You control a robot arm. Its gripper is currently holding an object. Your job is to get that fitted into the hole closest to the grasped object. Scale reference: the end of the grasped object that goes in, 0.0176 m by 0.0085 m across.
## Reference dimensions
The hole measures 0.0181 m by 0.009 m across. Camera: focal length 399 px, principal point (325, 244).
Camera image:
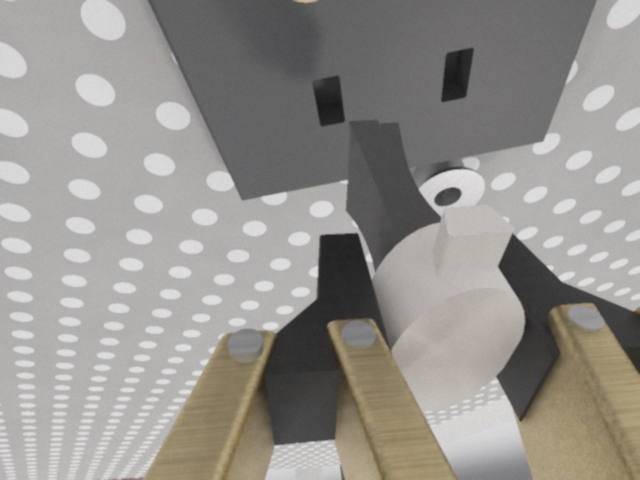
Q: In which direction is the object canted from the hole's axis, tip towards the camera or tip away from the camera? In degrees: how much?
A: Away, 10 degrees
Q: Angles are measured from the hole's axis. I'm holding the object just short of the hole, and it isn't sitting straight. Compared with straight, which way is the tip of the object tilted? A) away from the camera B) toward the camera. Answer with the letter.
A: A
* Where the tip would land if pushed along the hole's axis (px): (347, 97)
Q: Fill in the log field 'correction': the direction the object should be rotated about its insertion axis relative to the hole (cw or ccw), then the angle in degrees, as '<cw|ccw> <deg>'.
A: ccw 11
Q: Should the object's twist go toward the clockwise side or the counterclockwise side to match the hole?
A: counterclockwise
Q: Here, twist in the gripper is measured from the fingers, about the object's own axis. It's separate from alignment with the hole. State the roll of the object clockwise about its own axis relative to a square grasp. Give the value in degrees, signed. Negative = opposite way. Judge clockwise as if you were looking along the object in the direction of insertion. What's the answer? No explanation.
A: 0
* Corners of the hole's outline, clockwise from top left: (311, 80), (339, 74), (345, 122), (320, 127)
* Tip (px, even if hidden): (360, 147)
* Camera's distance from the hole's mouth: 14.1 cm
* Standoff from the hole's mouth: 25.3 mm
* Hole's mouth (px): (329, 102)
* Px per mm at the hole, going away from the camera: 2.6
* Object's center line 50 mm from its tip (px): (411, 268)
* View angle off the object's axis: 32 degrees
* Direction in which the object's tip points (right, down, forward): [-0.14, -0.67, 0.73]
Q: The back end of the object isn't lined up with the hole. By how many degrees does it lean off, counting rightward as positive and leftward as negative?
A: +4°
